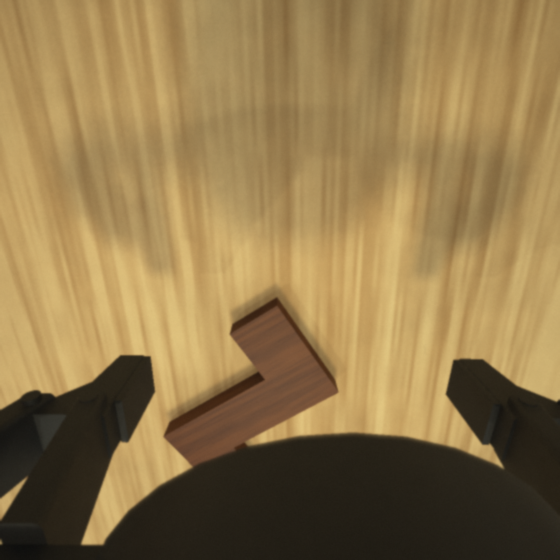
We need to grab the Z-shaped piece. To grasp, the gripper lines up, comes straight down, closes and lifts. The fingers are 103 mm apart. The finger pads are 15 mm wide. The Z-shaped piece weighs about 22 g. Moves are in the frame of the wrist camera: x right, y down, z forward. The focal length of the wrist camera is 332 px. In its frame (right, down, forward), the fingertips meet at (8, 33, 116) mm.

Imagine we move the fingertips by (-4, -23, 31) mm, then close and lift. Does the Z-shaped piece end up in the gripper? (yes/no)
no

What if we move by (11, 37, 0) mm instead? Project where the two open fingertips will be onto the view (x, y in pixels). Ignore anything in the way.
(186, 481) and (480, 483)

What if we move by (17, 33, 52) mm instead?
(227, 410) and (430, 412)
